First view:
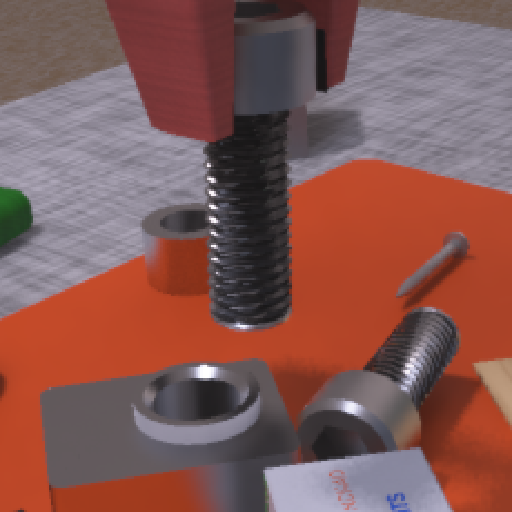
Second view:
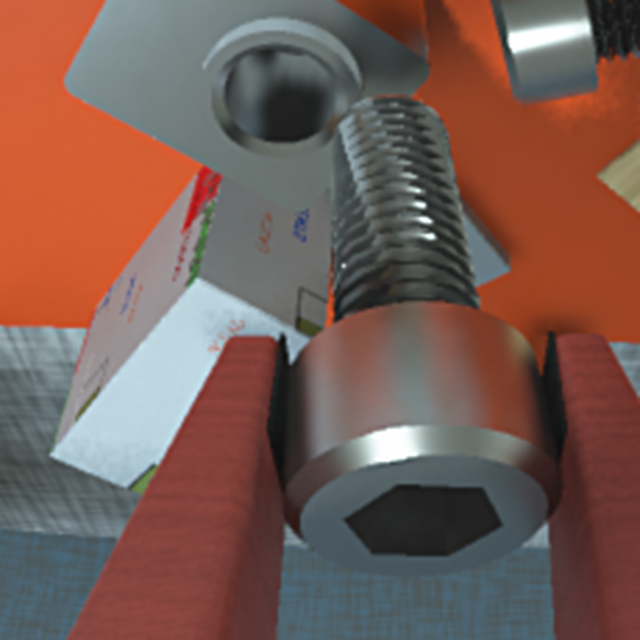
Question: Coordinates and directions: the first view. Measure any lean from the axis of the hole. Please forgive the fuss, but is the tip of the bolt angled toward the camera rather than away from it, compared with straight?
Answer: Yes
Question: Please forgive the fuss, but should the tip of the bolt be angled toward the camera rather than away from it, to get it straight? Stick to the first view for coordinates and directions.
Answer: No
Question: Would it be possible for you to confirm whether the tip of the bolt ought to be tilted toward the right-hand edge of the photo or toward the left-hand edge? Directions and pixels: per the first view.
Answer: It ought to be tilted toward the right-hand edge.
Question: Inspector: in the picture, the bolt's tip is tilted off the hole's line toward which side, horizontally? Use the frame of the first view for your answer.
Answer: Left
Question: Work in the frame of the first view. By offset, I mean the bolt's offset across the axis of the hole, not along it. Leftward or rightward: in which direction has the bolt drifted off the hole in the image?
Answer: Rightward
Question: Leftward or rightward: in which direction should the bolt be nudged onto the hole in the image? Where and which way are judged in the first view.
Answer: Leftward
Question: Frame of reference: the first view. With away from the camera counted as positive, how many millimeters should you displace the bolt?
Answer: -13.8 mm
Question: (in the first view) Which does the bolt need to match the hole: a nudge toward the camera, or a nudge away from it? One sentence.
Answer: It needs a nudge toward the camera.
